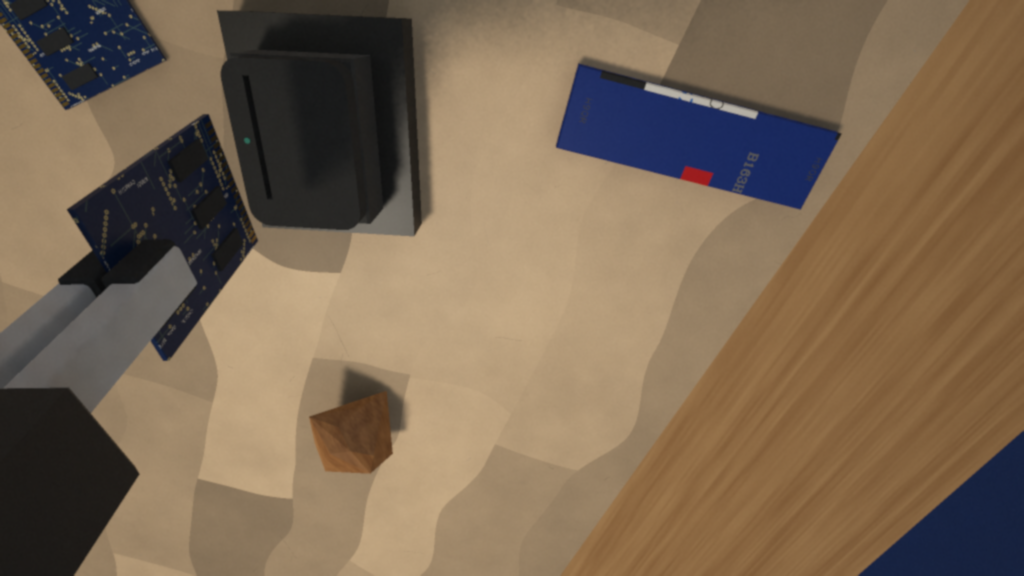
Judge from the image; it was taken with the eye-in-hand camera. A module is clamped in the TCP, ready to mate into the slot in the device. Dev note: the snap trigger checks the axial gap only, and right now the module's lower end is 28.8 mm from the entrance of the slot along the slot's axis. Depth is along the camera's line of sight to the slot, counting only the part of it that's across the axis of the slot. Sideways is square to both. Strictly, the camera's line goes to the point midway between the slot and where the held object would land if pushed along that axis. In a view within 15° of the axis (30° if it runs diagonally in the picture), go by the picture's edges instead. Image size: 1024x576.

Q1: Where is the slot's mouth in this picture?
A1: (258, 141)

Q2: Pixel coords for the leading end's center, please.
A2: (233, 182)

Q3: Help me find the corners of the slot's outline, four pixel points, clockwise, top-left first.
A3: (242, 75), (248, 75), (272, 199), (267, 199)

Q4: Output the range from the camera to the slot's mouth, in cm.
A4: 20.6 cm

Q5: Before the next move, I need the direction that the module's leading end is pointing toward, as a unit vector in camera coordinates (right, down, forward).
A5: [0.00, -0.61, 0.79]

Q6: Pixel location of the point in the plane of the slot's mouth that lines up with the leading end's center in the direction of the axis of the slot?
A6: (277, 159)

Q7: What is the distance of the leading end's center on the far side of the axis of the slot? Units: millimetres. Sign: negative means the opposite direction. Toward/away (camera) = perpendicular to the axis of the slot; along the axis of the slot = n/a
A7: -2

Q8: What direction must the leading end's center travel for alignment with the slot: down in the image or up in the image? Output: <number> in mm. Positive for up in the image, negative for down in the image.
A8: 8

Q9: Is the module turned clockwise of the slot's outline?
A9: No.
